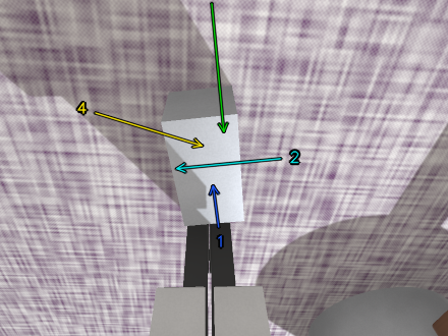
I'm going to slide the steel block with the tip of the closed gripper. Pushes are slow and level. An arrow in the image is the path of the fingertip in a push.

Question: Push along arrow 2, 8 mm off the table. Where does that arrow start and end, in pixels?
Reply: From (280, 158) to (176, 168)

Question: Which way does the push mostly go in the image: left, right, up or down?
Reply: left

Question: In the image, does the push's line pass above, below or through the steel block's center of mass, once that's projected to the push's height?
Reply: Below it

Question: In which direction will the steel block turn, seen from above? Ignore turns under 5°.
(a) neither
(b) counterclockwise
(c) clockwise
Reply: c
